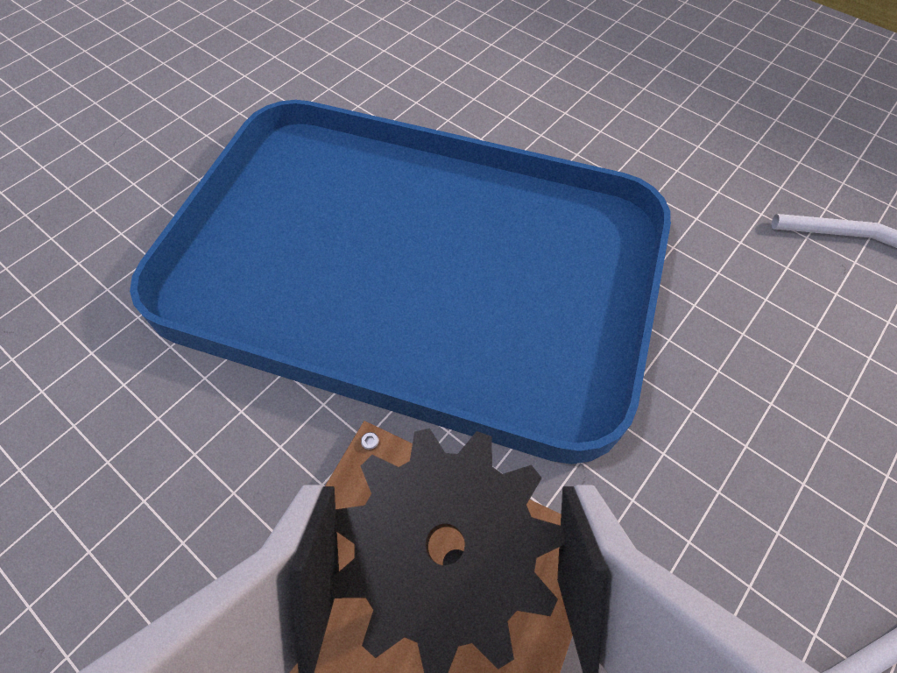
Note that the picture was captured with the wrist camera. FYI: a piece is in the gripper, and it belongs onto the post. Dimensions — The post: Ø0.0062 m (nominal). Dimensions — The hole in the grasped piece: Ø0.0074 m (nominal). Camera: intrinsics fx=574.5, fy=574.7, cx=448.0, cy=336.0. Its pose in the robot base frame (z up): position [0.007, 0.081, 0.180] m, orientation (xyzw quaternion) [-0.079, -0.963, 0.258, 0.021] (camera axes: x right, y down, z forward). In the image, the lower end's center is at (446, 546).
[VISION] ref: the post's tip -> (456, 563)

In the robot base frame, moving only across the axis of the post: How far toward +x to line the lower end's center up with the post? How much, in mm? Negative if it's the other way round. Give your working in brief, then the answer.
Move to the right ≈ 2.1 mm, along [-0.99, 0.16, 0.00]
Move toward the bottom of the picture ≈ 0.5 mm, along [0.16, 0.99, 0.00]
x: 2.1 × -0.99 + 0.5 × 0.16 = -2.0 mm
Final answer: -2.0

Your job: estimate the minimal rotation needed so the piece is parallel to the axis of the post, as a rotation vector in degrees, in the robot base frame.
[6, -4, 0]

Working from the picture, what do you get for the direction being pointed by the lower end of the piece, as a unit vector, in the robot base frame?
[-0.06, -0.11, -0.99]

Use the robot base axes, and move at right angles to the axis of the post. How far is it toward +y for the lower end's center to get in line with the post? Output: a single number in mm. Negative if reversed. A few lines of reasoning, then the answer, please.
Move to the right ≈ 2.1 mm, along [-0.99, 0.16, 0.00]
Move toward the bottom of the picture ≈ 0.5 mm, along [0.16, 0.99, 0.00]
y: 2.1 × 0.16 + 0.5 × 0.99 = 0.8 mm
Final answer: 0.8

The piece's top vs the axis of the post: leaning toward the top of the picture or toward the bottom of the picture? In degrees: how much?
7 deg down

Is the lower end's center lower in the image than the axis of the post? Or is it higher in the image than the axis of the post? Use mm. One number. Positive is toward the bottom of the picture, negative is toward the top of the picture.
-0.5
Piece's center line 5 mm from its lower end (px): (445, 544)
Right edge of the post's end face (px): (470, 563)
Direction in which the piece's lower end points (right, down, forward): [0.05, 0.40, 0.92]
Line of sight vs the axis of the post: 8 deg

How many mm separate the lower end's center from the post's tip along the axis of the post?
Can't tell exactly from nearly end-on: about 14 to 29 mm. A side view would settle it.
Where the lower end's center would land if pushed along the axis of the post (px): (447, 561)
